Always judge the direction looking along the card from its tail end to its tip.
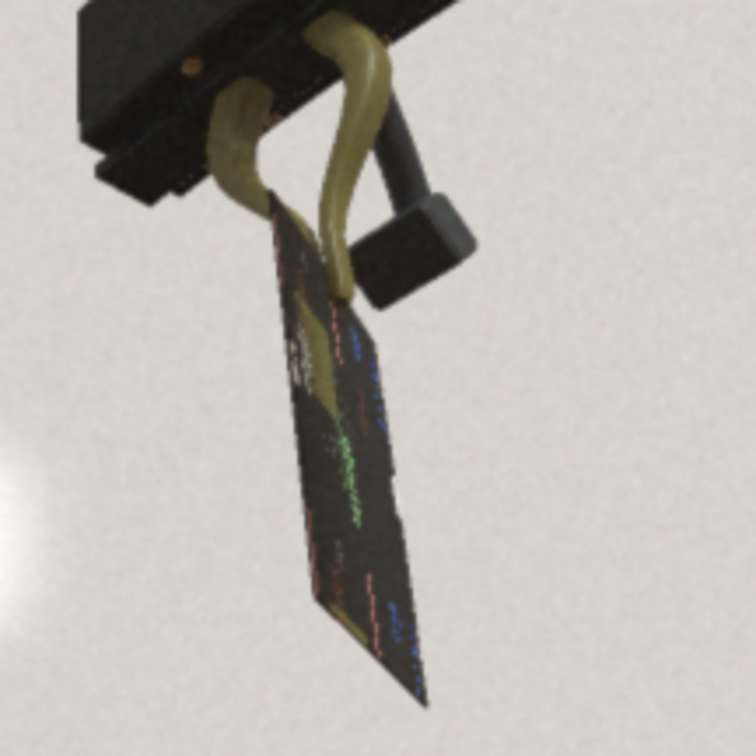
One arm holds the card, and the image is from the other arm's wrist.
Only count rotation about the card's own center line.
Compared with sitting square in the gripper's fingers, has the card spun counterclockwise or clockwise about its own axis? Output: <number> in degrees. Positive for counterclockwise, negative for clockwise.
19

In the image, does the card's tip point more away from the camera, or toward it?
Toward

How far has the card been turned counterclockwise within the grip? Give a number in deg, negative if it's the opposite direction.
19
